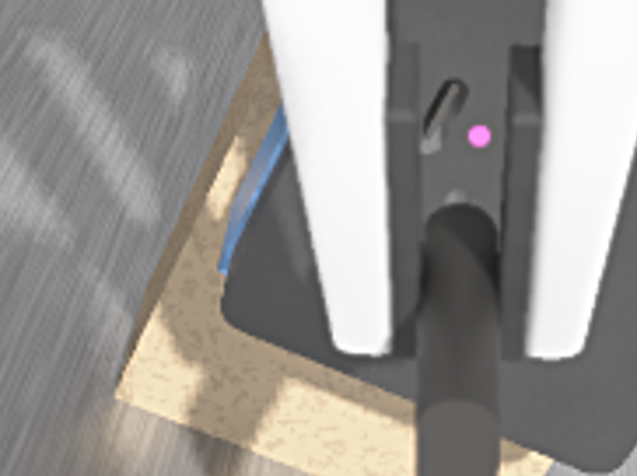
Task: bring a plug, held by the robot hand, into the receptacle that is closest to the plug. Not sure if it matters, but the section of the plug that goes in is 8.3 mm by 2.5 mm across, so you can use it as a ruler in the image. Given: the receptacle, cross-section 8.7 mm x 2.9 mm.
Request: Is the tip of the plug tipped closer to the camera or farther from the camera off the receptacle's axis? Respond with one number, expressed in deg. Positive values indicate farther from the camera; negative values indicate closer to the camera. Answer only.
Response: 0

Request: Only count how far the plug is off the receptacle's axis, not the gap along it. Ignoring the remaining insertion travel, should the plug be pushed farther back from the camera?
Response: Yes.

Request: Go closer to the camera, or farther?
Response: Farther.

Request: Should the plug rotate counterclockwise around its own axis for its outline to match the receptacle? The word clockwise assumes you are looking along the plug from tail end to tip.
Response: No

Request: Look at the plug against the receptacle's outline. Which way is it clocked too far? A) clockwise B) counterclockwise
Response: B
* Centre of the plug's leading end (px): [459, 231]
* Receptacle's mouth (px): [441, 116]
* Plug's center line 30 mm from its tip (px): [457, 442]
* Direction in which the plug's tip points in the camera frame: [-0.02, -0.60, 0.80]
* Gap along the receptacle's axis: 25 mm
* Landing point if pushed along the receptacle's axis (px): [461, 104]
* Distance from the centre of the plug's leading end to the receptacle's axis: 2 mm
